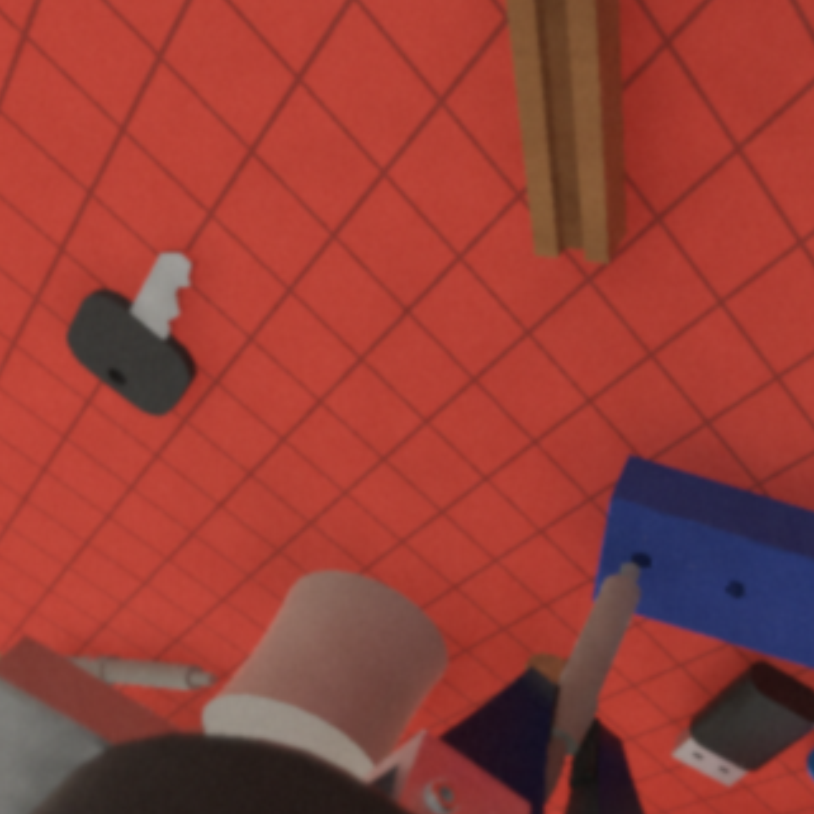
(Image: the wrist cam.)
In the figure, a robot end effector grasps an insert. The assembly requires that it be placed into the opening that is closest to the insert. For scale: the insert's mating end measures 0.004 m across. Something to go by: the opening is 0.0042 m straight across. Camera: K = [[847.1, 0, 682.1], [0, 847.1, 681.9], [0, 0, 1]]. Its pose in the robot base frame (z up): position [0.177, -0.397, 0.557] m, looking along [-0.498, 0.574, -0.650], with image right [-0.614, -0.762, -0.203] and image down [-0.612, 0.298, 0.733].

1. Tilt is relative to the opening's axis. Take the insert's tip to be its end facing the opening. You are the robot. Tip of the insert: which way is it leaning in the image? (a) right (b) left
a
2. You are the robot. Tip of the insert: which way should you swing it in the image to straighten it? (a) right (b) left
b
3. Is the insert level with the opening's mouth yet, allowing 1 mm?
yes
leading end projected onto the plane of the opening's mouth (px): (631, 567)
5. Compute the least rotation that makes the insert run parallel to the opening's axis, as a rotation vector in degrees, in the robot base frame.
[1, -2, 0]
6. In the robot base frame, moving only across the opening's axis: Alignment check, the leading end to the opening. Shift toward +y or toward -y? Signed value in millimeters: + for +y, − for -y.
-3.1
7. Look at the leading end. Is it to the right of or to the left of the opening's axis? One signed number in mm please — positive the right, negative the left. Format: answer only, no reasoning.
-1.4
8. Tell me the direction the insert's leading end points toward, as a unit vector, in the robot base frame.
[-0.03, -0.02, -1.00]
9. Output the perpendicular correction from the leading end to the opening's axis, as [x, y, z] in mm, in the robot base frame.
[0.3, -3.1, 0.0]
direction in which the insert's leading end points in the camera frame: [0.24, -0.72, 0.66]
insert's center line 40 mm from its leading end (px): (567, 716)
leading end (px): (631, 569)
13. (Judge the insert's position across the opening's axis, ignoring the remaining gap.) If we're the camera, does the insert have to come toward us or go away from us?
toward us
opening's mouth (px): (641, 561)
